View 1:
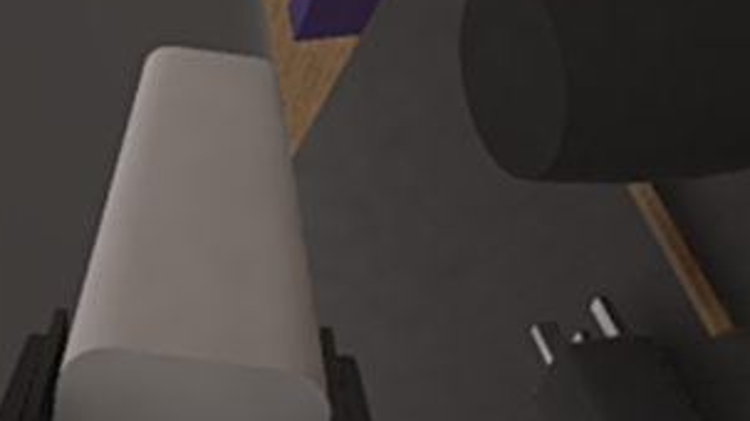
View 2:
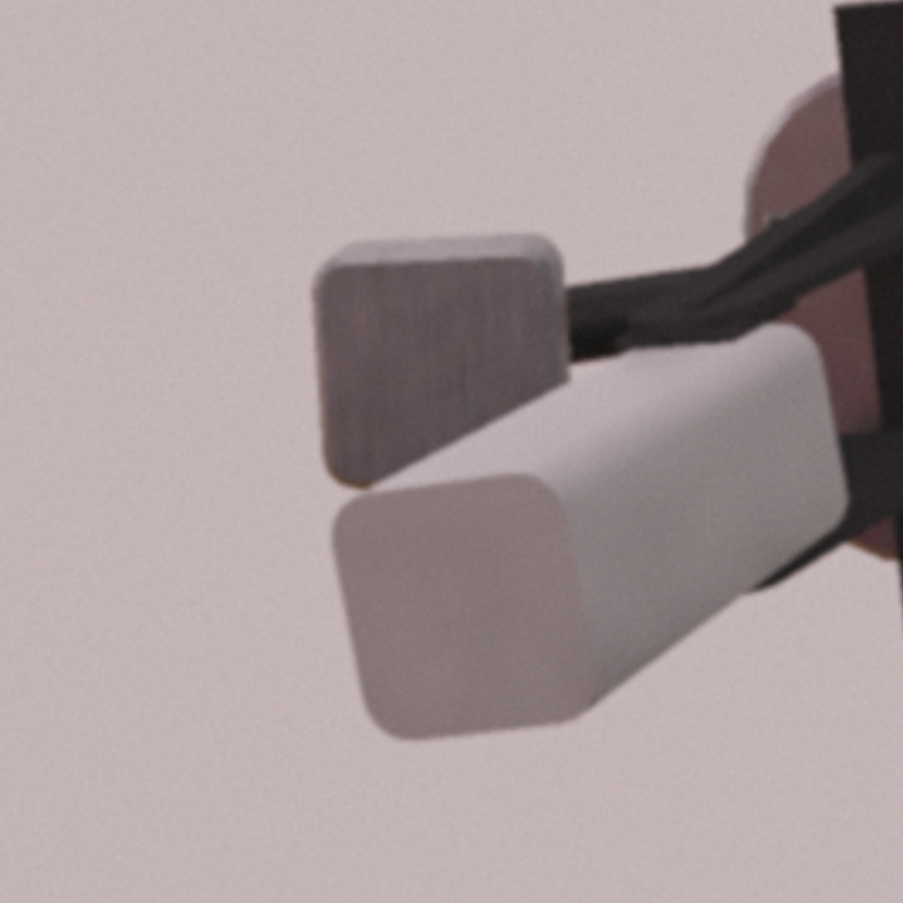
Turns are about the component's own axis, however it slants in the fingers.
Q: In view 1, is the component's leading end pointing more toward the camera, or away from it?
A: away
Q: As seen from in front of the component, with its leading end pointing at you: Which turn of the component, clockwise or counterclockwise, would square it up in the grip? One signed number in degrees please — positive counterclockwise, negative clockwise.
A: -4
